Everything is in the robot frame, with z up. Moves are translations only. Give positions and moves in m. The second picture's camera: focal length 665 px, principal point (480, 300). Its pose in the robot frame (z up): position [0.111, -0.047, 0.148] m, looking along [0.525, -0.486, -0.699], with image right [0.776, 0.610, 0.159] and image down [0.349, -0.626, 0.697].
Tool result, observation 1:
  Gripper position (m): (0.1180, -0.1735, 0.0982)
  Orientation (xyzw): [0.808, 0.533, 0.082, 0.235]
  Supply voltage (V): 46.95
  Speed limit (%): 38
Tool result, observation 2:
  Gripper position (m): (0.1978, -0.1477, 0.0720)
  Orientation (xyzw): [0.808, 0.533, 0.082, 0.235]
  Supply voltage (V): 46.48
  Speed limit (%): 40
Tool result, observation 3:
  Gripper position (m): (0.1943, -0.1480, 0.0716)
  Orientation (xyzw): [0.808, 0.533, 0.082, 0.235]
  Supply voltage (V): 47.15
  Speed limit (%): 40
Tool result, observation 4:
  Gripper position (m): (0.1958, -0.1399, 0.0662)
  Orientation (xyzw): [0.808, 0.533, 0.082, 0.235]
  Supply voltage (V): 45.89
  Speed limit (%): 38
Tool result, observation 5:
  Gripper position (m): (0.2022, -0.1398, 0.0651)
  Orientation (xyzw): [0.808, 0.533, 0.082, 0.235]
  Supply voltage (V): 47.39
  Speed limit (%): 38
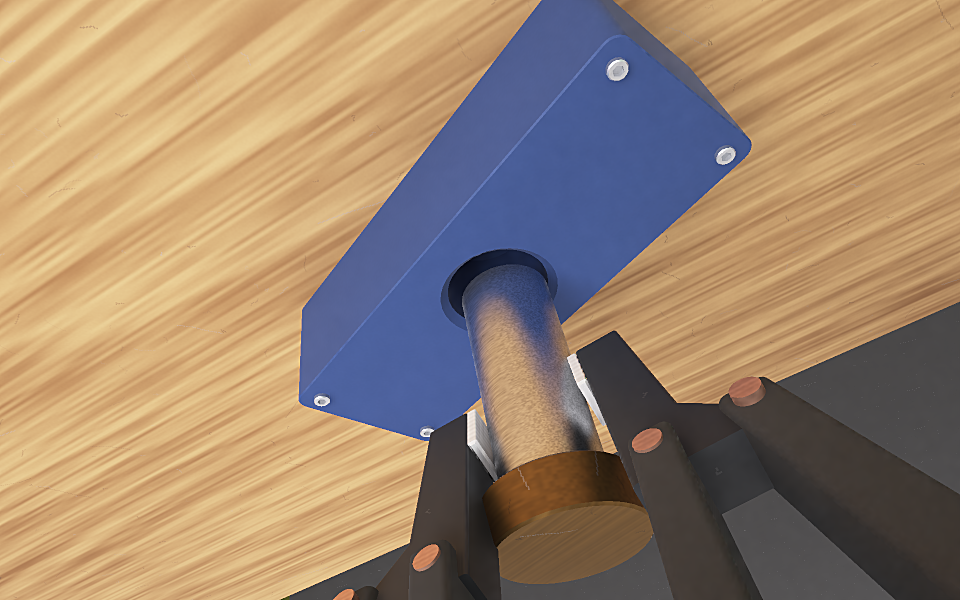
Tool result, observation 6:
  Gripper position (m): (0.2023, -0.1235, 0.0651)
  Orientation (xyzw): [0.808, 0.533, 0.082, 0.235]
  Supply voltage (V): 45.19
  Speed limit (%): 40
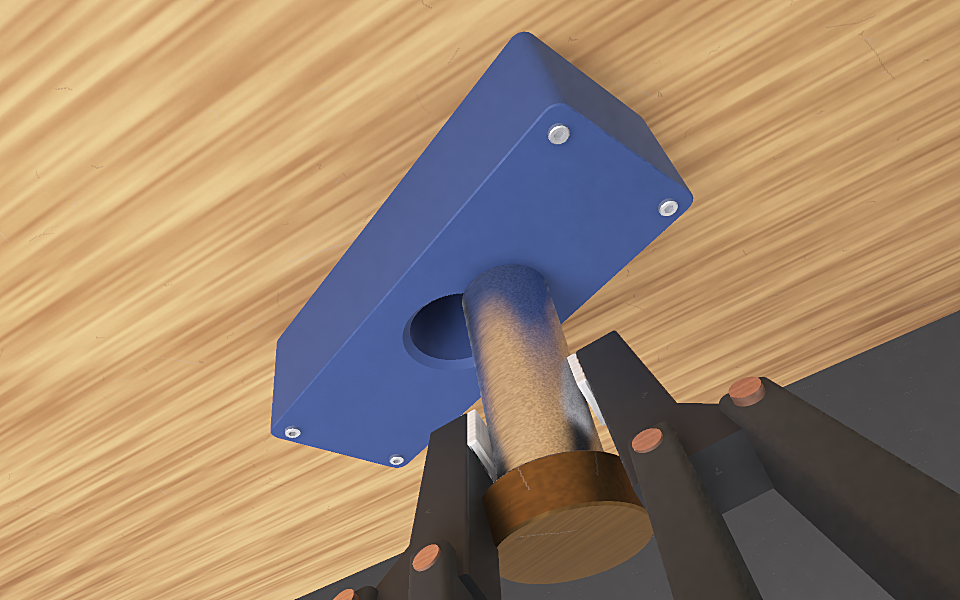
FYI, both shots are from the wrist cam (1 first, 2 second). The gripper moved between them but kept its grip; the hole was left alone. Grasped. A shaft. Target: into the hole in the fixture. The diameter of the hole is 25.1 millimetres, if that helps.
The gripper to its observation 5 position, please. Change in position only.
(-0.0001, -0.0163, 0.0000)
